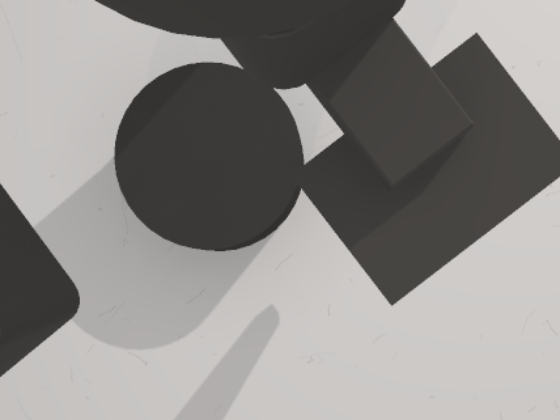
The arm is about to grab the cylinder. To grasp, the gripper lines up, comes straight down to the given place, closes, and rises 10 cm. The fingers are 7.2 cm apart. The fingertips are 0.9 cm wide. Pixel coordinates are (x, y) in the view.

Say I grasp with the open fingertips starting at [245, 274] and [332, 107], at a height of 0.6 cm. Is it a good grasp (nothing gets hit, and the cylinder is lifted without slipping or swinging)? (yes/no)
no
